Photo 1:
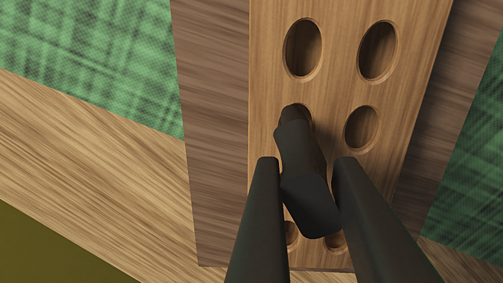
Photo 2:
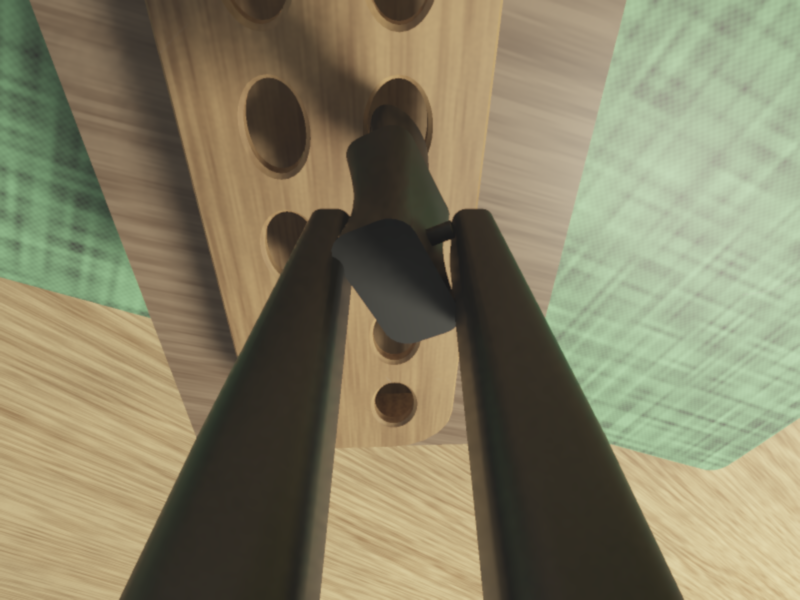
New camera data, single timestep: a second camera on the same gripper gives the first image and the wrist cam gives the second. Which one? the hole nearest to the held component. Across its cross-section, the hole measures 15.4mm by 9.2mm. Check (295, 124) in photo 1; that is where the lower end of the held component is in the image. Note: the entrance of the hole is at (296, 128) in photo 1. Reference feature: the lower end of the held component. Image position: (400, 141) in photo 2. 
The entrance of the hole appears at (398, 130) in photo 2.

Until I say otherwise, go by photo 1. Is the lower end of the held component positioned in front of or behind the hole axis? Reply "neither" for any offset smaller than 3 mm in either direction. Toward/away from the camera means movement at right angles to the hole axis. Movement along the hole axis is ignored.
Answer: neither
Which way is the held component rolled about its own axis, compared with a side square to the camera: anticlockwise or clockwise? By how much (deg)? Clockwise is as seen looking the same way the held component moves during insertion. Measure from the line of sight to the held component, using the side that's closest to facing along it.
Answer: anticlockwise, 12°
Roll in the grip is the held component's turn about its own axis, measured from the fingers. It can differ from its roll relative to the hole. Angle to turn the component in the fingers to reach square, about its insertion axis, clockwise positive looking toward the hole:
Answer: +25°
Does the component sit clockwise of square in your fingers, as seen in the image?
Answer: No
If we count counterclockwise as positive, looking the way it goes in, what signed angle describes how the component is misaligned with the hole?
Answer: 26°
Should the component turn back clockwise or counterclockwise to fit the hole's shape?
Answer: clockwise
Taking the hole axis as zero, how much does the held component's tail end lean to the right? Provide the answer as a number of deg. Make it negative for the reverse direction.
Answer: 2
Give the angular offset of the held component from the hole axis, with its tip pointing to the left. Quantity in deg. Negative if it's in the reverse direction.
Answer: 2
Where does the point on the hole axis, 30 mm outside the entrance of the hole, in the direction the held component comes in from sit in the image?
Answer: (304, 203)
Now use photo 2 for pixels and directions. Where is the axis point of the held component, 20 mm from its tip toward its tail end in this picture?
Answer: (399, 216)
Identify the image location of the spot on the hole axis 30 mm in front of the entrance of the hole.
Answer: (407, 251)
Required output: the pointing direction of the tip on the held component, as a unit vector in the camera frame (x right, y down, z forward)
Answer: [0.00, -0.67, 0.74]
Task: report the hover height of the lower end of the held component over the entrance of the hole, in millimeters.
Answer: 0.3 mm
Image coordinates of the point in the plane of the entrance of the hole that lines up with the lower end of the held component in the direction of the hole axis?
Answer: (400, 141)
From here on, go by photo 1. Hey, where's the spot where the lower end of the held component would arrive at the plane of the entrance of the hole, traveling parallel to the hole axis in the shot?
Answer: (295, 123)
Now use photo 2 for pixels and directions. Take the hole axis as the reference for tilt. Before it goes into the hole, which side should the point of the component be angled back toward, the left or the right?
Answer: It should be angled back toward the left.
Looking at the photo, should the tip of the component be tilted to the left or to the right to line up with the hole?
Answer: To the left.
